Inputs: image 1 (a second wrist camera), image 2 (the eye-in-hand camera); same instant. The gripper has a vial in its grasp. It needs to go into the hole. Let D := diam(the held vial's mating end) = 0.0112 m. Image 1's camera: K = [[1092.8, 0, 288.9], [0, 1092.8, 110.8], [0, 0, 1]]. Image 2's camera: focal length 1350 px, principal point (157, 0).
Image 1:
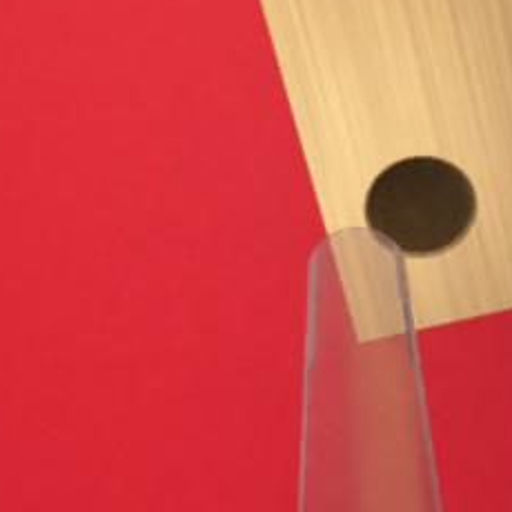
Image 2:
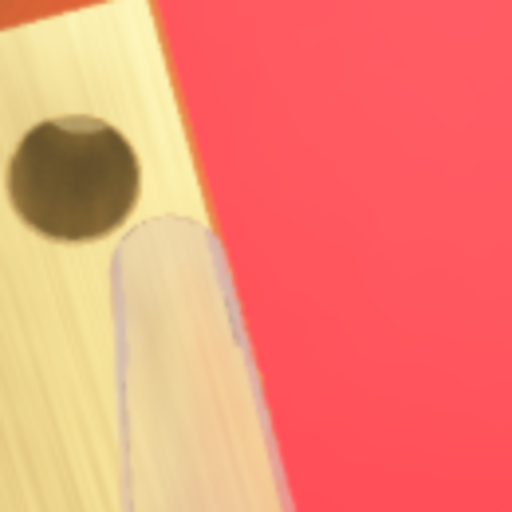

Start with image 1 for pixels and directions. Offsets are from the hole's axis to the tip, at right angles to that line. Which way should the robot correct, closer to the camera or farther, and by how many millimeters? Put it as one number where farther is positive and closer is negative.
+3.6 mm
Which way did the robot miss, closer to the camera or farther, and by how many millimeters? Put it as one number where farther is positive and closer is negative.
-3.6 mm
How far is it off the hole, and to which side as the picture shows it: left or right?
8.9 mm to the left
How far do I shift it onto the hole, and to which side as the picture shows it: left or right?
8.9 mm to the right
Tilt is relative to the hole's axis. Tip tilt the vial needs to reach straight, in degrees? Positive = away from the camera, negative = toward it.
-1.5°
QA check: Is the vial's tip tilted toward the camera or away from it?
The tip is tilted 1.5° away from the camera.
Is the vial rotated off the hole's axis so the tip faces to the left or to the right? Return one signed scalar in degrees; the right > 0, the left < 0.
1.1
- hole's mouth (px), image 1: (420, 207)
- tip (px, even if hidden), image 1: (357, 267)
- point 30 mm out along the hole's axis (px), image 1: (448, 325)
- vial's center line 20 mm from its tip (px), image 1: (361, 360)
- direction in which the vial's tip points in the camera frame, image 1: [0.04, -0.32, 0.95]
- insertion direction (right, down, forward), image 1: [0.01, -0.34, 0.94]
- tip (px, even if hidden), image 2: (167, 267)
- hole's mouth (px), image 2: (73, 180)
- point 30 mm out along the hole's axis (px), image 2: (63, 288)
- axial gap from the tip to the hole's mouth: 20.6 mm
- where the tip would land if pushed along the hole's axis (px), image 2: (160, 196)
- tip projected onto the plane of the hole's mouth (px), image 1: (349, 194)
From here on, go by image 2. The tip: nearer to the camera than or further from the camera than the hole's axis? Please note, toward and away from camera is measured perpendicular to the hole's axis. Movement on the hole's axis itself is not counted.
further
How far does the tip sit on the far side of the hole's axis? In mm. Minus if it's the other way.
1.9
